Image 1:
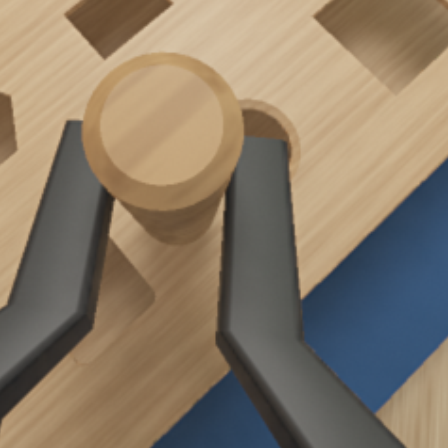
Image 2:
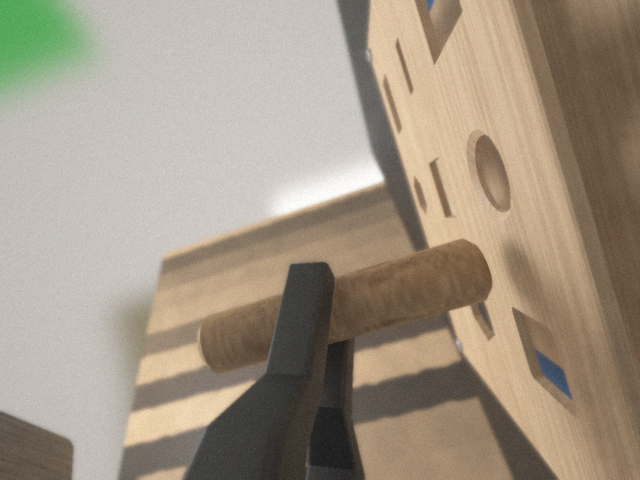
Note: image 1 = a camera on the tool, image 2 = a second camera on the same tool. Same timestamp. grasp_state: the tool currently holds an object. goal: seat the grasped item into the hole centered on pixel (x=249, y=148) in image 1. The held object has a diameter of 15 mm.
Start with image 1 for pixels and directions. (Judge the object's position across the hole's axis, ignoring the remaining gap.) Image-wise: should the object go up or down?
Up

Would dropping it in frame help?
No

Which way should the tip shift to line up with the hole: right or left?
Right

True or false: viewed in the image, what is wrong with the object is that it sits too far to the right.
False
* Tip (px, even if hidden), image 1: [176, 205]
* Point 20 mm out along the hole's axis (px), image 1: [259, 126]
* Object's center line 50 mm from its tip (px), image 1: [168, 159]
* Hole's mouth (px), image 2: [486, 176]
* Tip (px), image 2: [481, 266]
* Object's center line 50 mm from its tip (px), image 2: [277, 325]
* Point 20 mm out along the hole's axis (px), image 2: [398, 204]
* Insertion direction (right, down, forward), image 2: [0.94, -0.30, -0.14]
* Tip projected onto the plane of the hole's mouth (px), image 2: [510, 258]
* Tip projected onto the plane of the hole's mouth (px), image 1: [177, 208]

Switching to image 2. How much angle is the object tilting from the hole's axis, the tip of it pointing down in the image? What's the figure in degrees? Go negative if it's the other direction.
0
